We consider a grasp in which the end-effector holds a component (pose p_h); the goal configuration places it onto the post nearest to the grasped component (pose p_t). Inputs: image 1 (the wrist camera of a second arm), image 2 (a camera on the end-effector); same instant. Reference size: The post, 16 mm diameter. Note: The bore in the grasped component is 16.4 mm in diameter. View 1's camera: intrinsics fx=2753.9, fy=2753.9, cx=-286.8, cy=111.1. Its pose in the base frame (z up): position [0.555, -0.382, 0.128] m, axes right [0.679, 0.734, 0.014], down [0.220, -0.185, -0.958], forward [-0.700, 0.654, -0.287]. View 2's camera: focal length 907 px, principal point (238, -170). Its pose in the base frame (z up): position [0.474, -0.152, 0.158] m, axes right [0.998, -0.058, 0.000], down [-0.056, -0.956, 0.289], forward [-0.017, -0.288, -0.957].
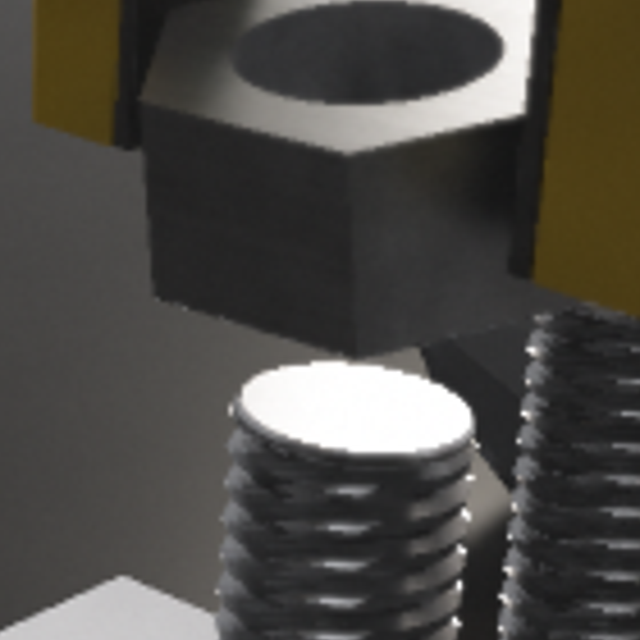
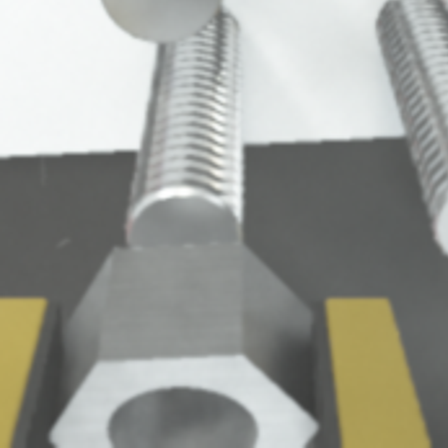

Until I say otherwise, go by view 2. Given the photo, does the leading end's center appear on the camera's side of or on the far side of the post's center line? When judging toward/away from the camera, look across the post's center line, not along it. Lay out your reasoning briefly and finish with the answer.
View 2: leading end at (189, 315), post at (184, 239)
View 1: leading end at (372, 249), post at (354, 405)
Let g be the gap along the axis, d the offset away from view 2's camera, and s the offset to the right in view 2
s ≈ 1.3 mm
In view 2 it looks 8.3 mm out along the axis: 0.66 g + 0.75 d - 0.01 s = 8.3
In view 1 it looks 9.9 mm out along the axis: 0.93 g - 0.28 d - 0.24 s = 9.9
Solving: g = 11.3 mm, d = 1.1 mm
Answer: far side

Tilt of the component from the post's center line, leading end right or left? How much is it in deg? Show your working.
Leading end at (189, 315)
10 mm back along its center line: (184, 398)
If it were straight, that would be at (184, 387)
The difference has a component of 1.1 px right
At about 9.01 px/mm, that's 1.1 / 9.01 = 0.1 mm
Its tail end leans asin(0.1 / 10) = 1° that way, so its leading end points left
Answer: left, 1°

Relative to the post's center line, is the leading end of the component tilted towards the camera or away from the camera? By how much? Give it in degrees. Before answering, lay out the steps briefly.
If it were straight, the component would be seen about 45° from end-on
It's seen about 55° from end-on
Its tail end leans 55 - 45 = 10° away from the camera, so its leading end points towards the camera
Answer: towards, 10°

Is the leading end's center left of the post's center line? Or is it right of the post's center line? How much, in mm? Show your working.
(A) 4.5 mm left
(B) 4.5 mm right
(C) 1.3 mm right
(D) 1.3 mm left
Leading end at (189, 315), post at (184, 239)
Gap along the axis ≈ 11.4 mm
Pushed straight on, it lands at (193, 246)
Its miss has a component of 9.9 px right
Scale that way ≈ 7.52 px/mm
Offset = 9.9 / 7.52 = 1.3 mm
Answer: C
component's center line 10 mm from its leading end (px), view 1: (367, 104)
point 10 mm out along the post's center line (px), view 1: (367, 260)
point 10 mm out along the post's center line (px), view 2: (179, 298)
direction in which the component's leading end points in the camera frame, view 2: [0.00, -0.46, 0.89]
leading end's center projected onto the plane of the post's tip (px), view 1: (358, 416)

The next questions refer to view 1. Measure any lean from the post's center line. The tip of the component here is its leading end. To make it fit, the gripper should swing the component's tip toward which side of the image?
Left

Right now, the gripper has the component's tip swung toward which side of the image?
Right
